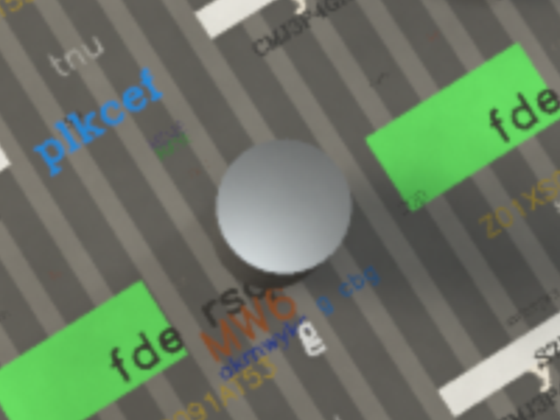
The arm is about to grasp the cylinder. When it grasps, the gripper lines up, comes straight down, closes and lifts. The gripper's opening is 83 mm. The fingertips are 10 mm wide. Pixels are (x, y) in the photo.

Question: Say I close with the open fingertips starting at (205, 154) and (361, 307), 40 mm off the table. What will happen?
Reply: It's held firmly, and lifts cleanly.
